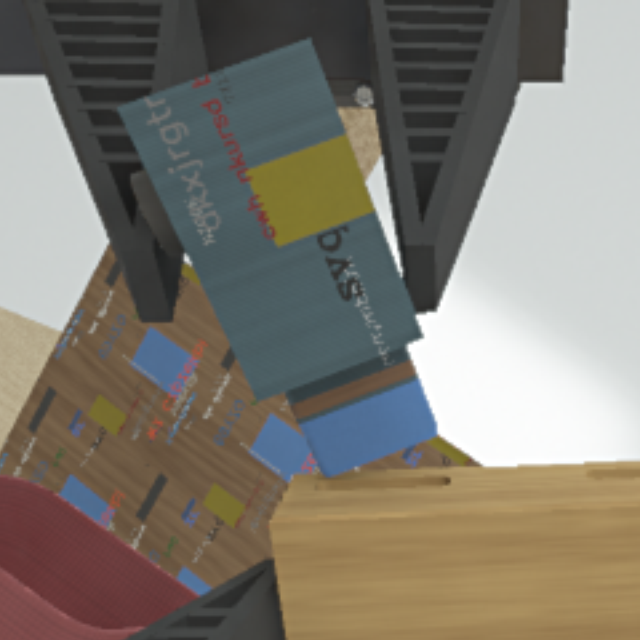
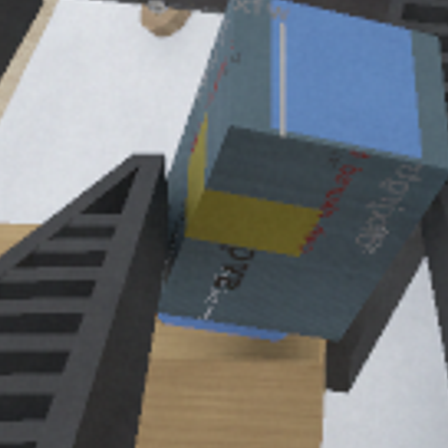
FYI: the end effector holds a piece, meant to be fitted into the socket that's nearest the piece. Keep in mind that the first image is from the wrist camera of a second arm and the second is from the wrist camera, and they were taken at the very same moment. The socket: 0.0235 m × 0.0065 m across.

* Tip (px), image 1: (382, 453)
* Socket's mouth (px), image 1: (383, 483)
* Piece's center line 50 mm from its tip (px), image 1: (254, 155)
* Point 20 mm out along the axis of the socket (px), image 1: (372, 367)
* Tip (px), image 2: (222, 319)
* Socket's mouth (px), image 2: (226, 312)
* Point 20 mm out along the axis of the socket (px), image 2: (219, 241)
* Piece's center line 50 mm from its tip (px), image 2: (316, 128)
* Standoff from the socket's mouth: 4.2 mm
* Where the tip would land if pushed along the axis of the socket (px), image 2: (223, 333)
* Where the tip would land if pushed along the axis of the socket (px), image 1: (384, 476)

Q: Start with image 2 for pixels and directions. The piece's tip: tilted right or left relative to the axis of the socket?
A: Left

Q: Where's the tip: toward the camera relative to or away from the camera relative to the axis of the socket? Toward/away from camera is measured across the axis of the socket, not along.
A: Toward

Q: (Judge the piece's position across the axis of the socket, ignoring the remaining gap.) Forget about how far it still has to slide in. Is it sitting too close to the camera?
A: Yes

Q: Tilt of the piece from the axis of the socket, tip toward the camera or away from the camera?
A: Away

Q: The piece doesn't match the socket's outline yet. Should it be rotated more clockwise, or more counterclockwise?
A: It should be rotated more clockwise.

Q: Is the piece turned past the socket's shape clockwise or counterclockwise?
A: counterclockwise

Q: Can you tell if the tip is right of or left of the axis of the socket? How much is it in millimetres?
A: Left, 0.8 mm

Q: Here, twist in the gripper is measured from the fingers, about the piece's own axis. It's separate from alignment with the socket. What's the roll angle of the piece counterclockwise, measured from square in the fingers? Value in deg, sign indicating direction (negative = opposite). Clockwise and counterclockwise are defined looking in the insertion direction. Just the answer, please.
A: 0.0

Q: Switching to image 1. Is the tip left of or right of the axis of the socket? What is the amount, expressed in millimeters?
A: Right, 0.3 mm
